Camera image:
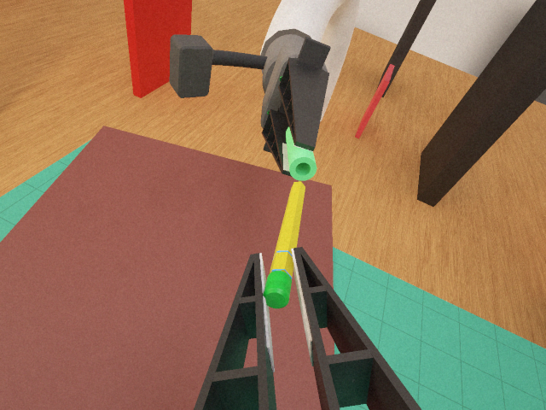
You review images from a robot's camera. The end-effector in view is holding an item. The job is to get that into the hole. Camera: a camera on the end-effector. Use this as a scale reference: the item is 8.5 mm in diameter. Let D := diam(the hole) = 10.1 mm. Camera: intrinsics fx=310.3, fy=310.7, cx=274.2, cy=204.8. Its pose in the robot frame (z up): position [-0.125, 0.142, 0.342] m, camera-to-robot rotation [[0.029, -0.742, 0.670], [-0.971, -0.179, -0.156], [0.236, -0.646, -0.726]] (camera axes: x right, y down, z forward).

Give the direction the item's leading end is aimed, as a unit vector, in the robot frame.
[0.92, -0.20, -0.35]

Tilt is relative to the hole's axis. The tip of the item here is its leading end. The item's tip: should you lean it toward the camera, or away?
toward

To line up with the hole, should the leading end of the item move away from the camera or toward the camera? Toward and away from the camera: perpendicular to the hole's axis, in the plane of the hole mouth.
away

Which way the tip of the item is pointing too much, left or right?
It points too much to the right.

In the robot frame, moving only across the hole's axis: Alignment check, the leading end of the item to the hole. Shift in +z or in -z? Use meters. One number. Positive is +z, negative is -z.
0.0003

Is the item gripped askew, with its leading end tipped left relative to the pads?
no

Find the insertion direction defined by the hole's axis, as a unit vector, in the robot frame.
[0.98, 0.00, -0.19]

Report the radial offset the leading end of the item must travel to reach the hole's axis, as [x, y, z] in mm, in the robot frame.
[0.1, -3.6, 0.3]
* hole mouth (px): [303, 169]
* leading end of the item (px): [299, 181]
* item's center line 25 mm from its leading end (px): [296, 196]
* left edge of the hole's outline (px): [295, 170]
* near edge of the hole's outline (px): [302, 162]
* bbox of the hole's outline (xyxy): [295, 162, 310, 175]
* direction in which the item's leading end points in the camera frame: [0.14, -0.42, 0.90]
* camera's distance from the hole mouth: 21.0 cm
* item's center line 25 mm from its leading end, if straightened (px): [303, 205]
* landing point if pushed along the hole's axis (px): [297, 168]
